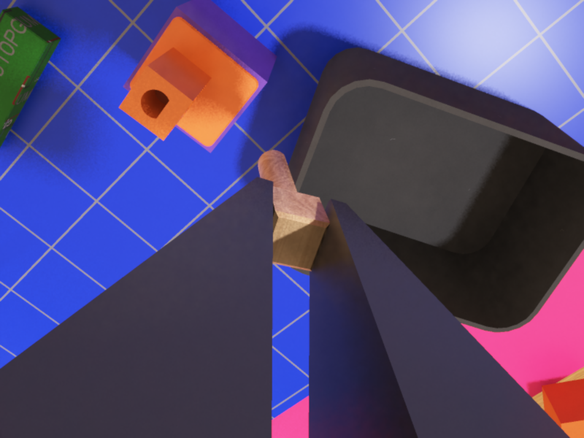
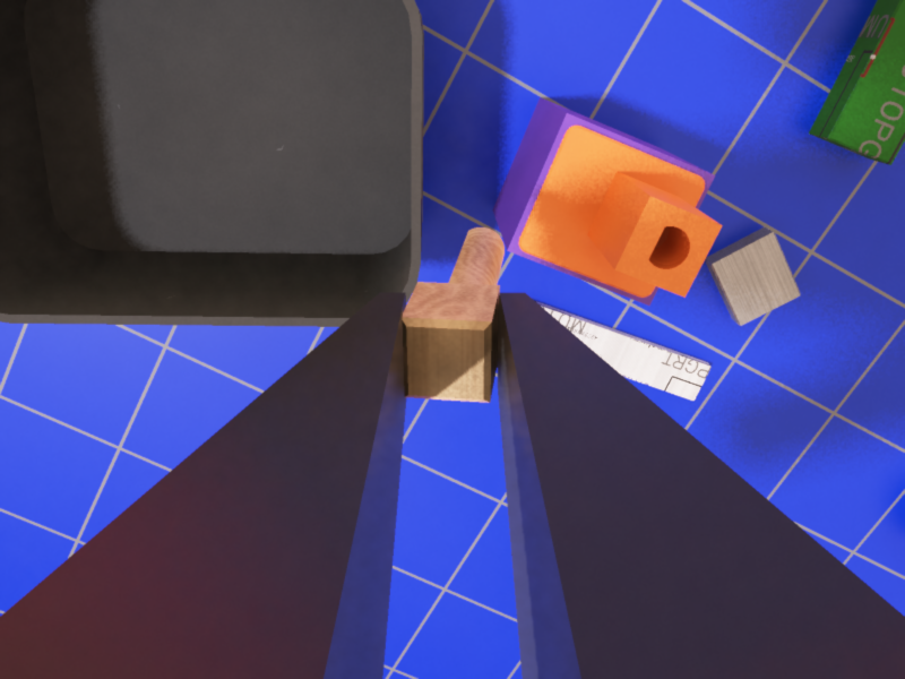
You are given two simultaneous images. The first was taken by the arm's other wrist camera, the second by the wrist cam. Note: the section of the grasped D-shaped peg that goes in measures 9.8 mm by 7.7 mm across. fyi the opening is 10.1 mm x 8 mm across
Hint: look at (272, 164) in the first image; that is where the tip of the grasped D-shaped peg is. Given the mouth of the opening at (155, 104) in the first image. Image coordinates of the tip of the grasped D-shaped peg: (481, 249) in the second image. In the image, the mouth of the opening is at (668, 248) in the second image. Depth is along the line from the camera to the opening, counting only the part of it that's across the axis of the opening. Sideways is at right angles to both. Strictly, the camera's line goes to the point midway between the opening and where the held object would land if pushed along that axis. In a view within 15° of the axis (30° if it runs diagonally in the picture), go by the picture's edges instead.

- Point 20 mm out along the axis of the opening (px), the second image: (694, 271)

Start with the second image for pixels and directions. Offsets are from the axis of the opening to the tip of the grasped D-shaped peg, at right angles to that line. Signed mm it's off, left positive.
44 mm

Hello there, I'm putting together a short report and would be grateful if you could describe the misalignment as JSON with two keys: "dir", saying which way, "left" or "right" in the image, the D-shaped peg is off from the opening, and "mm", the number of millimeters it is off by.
{"dir": "left", "mm": 44}
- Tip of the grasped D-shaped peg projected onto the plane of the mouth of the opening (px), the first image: (275, 151)
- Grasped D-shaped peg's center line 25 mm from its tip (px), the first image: (281, 194)
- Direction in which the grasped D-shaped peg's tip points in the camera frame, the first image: [-0.13, -0.44, 0.89]
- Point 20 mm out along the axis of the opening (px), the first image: (137, 121)

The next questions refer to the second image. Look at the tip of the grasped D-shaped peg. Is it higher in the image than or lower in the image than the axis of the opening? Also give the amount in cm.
Higher, 0.3 cm

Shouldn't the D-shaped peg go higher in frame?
No
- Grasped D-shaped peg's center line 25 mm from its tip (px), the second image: (468, 292)
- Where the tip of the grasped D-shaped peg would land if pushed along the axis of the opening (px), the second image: (478, 235)

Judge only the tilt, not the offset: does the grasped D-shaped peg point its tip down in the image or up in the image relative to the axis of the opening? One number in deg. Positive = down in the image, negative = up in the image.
-4

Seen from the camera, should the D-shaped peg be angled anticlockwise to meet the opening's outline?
No

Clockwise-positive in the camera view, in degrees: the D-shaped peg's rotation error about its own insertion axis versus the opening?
-22°

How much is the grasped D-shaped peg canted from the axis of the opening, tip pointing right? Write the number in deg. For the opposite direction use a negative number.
+9

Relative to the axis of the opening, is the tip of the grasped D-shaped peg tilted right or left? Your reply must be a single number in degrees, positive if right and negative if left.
+9
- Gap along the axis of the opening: 1.2 cm
